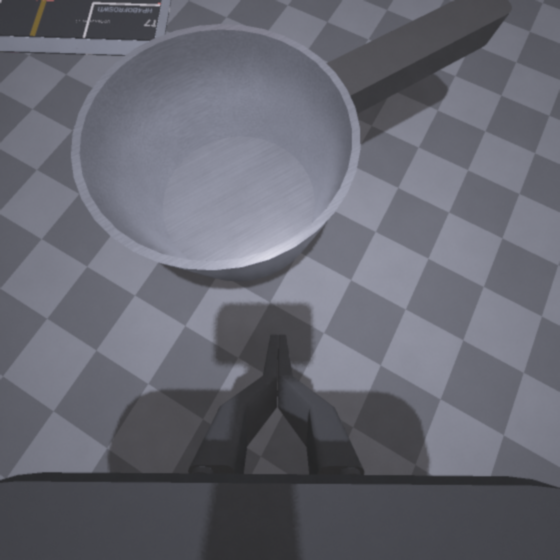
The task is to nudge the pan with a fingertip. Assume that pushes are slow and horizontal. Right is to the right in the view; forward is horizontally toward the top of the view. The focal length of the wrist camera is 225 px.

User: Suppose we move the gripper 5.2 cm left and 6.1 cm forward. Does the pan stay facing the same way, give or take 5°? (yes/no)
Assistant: no
